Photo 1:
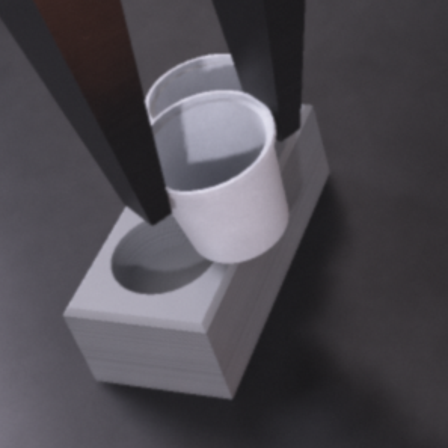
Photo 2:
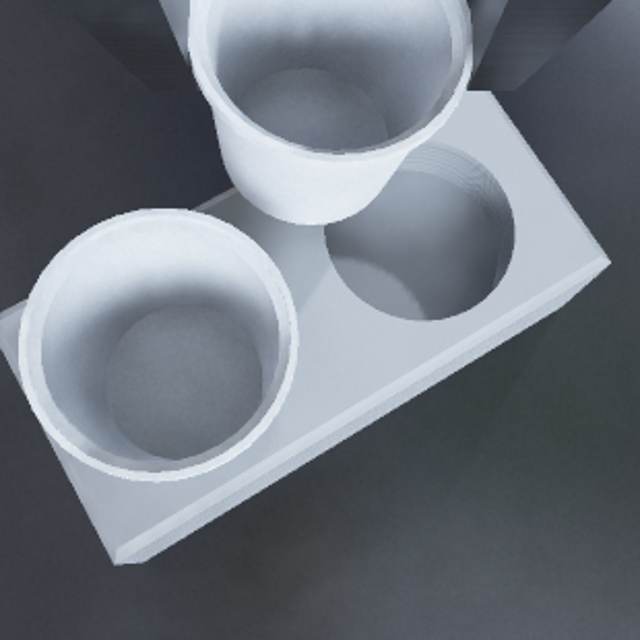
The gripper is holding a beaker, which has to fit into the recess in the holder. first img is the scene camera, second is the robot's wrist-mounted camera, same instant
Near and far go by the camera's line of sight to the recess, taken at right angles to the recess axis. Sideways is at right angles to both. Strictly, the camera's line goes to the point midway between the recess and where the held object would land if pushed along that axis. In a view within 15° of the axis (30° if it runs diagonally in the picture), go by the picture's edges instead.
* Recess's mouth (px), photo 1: (165, 251)
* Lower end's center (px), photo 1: (239, 223)
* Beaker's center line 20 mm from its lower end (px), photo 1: (219, 176)
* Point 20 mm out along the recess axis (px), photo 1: (145, 202)
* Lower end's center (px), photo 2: (308, 143)
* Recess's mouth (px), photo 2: (419, 227)
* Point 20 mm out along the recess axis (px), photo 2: (438, 182)
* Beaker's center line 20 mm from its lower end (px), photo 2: (321, 82)
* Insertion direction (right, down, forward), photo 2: [-0.05, 0.29, 0.96]
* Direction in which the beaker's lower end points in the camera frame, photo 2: [-0.12, 0.31, 0.94]
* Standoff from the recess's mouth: 5 mm
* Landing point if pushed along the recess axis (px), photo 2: (307, 154)
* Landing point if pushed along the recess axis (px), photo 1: (243, 234)

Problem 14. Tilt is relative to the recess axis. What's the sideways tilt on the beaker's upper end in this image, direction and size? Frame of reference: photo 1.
Left, 3.1°

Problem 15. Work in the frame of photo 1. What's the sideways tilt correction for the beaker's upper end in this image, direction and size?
Right, 3.1°

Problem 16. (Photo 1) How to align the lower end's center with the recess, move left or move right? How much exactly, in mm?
22 mm left

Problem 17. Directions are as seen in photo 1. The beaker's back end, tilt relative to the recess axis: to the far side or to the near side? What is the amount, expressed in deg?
2.8° to the near side

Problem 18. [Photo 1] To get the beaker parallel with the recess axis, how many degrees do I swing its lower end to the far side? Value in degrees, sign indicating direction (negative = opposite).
-2.8

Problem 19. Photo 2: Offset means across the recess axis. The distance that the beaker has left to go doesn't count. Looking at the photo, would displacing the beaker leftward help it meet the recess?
No

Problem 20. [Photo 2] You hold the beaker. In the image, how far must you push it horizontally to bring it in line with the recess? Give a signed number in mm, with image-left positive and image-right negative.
-21 mm
